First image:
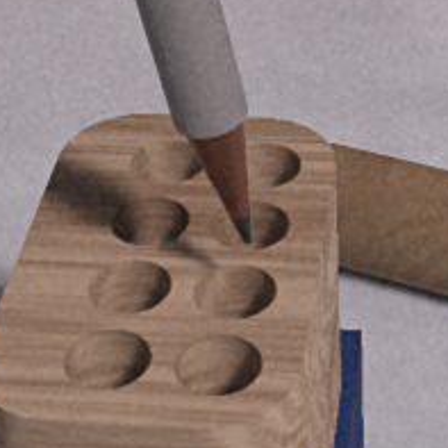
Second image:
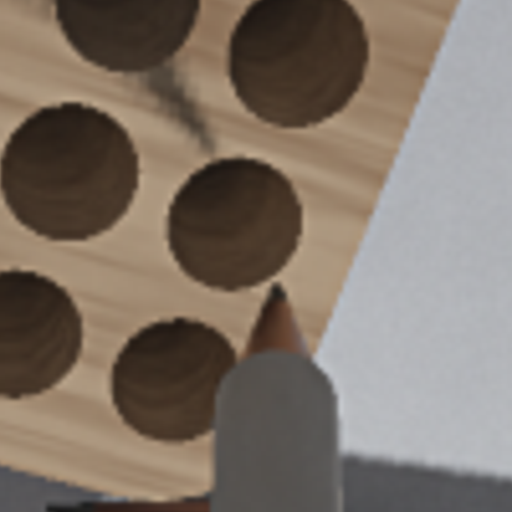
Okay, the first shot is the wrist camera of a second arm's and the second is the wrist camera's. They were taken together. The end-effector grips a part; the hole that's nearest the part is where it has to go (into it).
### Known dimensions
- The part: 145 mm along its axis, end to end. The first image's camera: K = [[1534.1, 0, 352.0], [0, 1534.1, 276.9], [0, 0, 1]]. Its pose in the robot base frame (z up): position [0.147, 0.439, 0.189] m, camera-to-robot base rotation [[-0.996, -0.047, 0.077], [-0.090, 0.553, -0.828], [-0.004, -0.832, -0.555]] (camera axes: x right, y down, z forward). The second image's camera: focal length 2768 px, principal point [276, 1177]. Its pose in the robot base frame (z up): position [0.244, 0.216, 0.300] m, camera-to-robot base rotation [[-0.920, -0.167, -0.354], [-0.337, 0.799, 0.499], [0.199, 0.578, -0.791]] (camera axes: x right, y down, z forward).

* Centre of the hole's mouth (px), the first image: [234, 291]
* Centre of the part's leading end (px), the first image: [247, 242]
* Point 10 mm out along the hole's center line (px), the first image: [230, 234]
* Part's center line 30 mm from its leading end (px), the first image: [193, 55]
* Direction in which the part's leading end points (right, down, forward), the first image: [0.17, 0.72, 0.67]
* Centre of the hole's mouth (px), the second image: [234, 225]
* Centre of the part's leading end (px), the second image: [276, 287]
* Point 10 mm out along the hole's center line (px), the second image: [253, 276]
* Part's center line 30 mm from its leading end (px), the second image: [276, 465]
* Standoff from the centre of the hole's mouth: 9.2 mm
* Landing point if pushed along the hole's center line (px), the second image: [259, 239]
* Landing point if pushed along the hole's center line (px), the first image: [251, 294]
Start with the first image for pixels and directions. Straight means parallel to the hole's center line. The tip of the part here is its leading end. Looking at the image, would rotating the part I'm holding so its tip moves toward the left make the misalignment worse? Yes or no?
No
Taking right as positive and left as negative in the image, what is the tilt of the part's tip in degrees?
9°
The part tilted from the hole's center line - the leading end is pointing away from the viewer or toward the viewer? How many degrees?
Away, 1°
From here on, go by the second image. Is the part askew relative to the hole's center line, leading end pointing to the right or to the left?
Right
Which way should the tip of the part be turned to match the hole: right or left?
Left
